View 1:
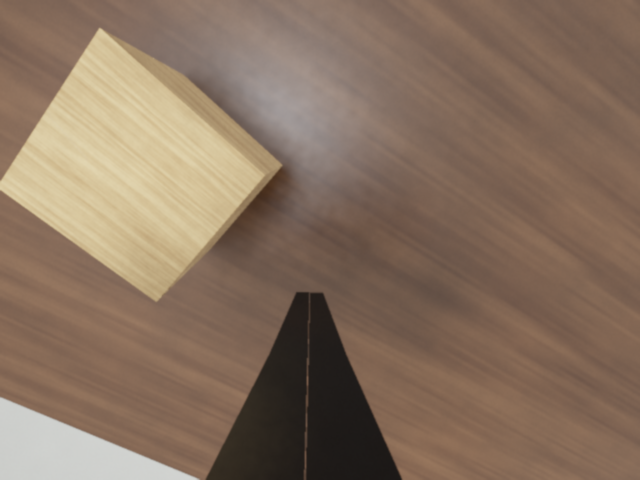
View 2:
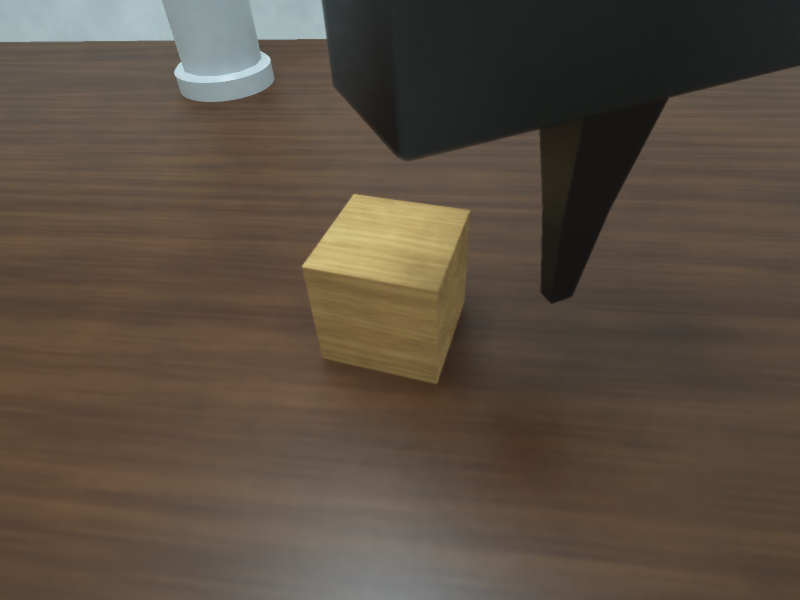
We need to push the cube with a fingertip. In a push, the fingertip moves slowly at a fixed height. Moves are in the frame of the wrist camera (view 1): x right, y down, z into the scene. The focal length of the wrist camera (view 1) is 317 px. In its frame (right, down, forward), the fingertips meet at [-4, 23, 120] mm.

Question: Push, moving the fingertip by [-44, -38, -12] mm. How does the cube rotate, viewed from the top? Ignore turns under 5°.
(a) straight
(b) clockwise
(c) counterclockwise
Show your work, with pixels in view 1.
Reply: The push goes from [309, 299] to [181, 194].
In view 1, it goes mostly left.
The center of mass is at [171, 173]. Projected to the push's height, it's at [158, 176].
The push's line passes through the center of mass.
Pushing left, through the center of mass, slides it with almost no turn.
Answer: a

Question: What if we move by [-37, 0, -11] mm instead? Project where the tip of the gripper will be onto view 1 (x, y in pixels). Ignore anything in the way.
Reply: [201, 305]

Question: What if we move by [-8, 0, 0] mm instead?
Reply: [288, 299]

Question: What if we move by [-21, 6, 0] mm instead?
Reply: [253, 315]
